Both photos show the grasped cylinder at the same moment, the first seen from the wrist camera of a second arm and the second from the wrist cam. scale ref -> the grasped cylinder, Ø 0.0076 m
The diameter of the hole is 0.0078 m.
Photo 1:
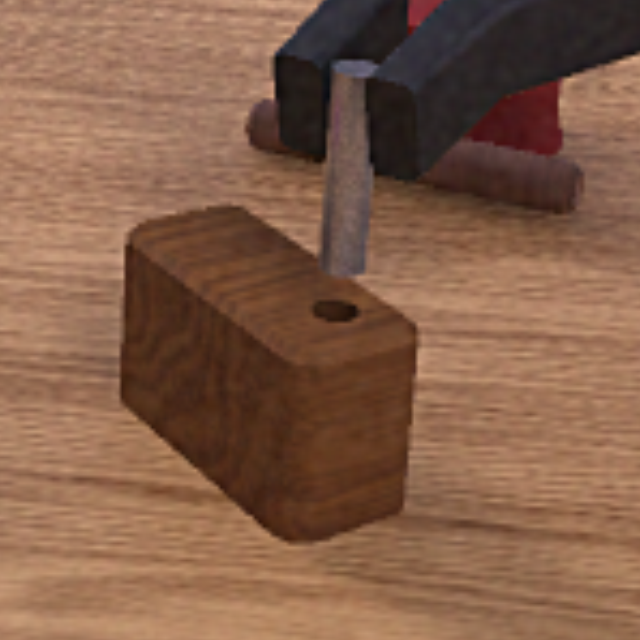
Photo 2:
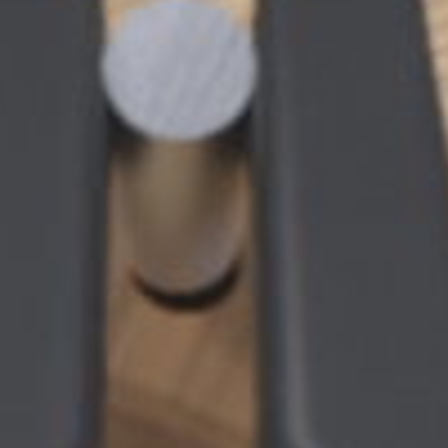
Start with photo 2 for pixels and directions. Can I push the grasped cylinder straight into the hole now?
Yes. It's lined up and straight, so push it straight in.
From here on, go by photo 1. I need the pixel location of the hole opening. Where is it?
[335, 310]
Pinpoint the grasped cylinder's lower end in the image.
[342, 266]
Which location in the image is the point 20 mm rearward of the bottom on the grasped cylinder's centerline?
[351, 147]
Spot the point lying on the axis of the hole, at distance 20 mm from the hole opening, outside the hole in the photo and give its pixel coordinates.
[343, 192]
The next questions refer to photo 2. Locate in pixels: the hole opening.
[186, 257]
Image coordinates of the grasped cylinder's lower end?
[179, 233]
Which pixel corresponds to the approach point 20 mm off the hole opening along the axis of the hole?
[187, 174]
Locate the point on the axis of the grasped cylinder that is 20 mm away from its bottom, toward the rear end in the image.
[179, 141]
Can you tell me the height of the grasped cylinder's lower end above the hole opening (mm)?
7.6
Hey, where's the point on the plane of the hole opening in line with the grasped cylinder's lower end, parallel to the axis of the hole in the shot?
[179, 262]
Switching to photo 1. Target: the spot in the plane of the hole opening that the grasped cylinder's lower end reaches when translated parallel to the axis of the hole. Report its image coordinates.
[338, 311]
